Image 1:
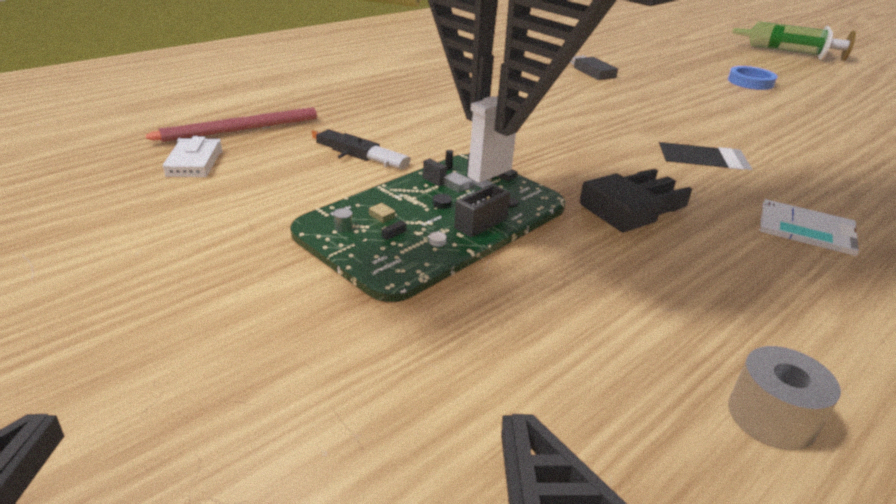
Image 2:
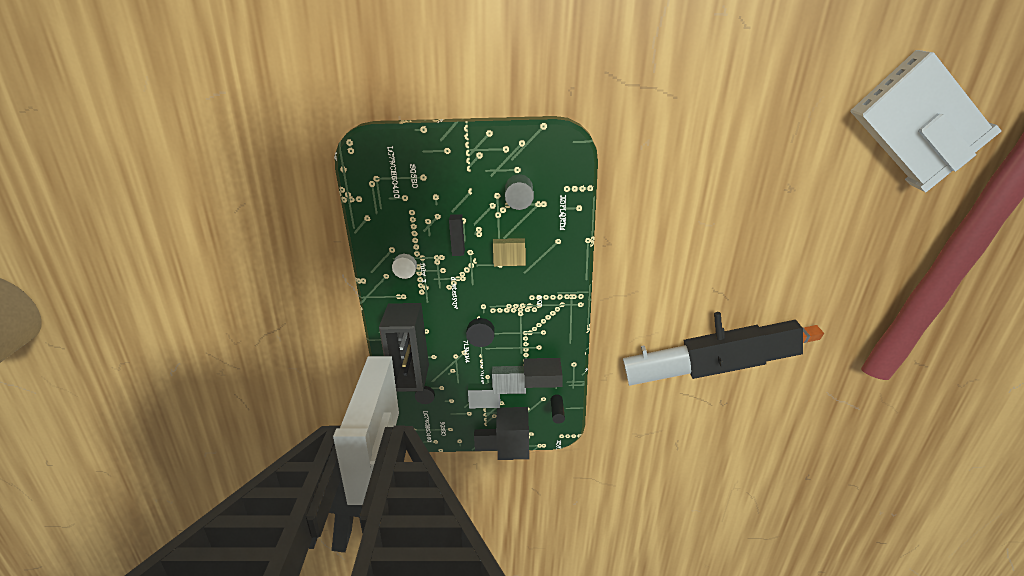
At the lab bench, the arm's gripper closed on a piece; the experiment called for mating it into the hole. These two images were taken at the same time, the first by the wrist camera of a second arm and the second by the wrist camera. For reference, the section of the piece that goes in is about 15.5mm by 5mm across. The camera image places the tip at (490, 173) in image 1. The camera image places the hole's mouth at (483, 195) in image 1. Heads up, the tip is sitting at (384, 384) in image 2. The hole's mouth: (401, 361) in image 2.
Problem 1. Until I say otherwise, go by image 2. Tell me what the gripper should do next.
Move the piece 2.1 mm to the right. Then slide it straight in.
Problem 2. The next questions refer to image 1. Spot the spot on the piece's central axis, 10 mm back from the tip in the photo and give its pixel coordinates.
(493, 145)
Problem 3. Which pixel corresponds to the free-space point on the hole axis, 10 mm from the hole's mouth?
(486, 168)
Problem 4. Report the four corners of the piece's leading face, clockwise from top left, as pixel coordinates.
(467, 177), (500, 164), (511, 169), (479, 183)
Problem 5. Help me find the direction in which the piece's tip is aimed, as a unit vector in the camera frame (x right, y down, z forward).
[-0.05, 0.82, 0.56]
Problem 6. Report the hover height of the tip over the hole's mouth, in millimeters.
9.1
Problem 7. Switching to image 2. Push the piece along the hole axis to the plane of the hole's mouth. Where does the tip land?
(392, 359)
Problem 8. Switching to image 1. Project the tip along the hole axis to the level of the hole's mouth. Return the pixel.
(487, 198)
